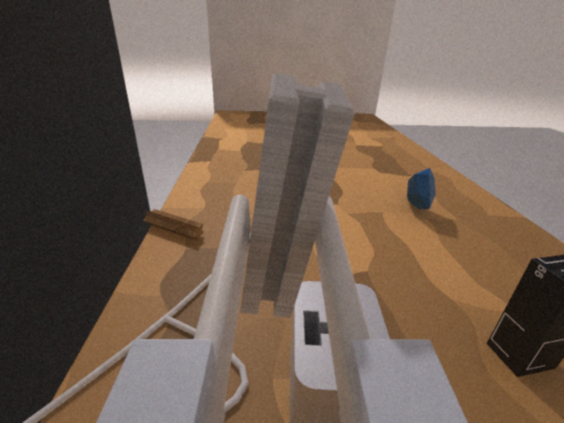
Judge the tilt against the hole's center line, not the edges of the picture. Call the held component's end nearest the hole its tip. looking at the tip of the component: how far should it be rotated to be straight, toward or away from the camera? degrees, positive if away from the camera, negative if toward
-8°
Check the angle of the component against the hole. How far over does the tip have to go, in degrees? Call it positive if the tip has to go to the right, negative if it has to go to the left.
+8°
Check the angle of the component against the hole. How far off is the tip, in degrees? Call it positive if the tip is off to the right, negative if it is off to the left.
-8°
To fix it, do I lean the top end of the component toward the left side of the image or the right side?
Left side
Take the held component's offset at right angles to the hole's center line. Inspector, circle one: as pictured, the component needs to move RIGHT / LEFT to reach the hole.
Right
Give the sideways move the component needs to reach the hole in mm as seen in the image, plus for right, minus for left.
+37 mm
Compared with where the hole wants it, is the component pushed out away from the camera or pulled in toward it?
Pulled in
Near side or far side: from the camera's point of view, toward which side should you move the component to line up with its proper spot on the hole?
Far side
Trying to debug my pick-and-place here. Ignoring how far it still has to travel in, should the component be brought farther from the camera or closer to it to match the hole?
Farther
